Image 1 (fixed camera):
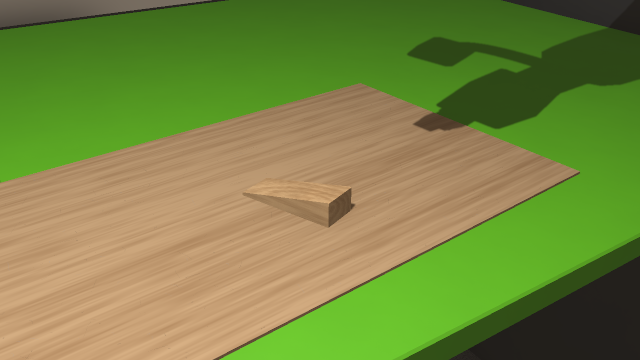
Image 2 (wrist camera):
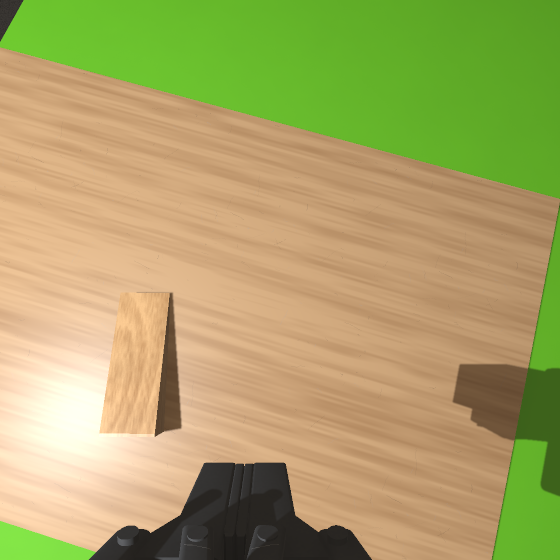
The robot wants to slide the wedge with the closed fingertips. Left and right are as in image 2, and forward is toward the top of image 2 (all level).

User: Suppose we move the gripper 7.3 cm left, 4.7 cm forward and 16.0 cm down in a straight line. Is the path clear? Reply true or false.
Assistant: true
